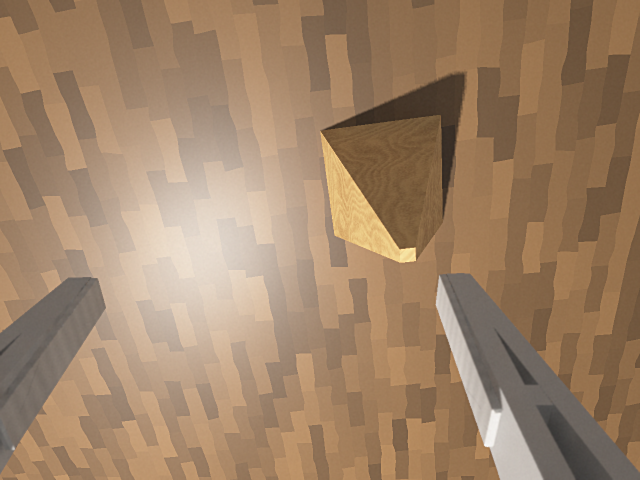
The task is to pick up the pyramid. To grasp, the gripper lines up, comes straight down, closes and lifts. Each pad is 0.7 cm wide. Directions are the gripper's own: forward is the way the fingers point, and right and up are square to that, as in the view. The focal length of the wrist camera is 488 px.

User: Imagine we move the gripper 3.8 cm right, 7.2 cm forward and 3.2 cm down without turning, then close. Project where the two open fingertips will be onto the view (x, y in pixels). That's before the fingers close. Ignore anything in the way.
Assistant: (319, 246) and (496, 244)

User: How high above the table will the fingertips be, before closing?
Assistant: 6.5 cm

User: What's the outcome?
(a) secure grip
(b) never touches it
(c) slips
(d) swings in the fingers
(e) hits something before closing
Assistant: a
